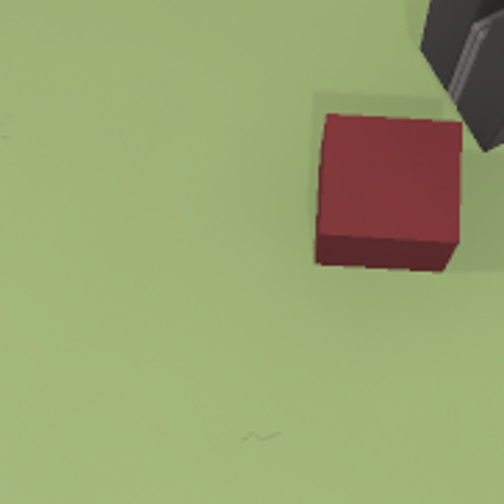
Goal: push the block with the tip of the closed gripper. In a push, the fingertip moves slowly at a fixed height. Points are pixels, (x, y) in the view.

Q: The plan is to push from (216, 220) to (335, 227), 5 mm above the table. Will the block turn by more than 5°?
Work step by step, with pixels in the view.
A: In the view, it goes mostly right.
The center of mass is at (386, 195). Projected to the push's height, it's at (383, 202).
The push's line passes below the center of mass.
Pushing right, below the center of mass, turns it counterclockwise.
Answer: Yes.
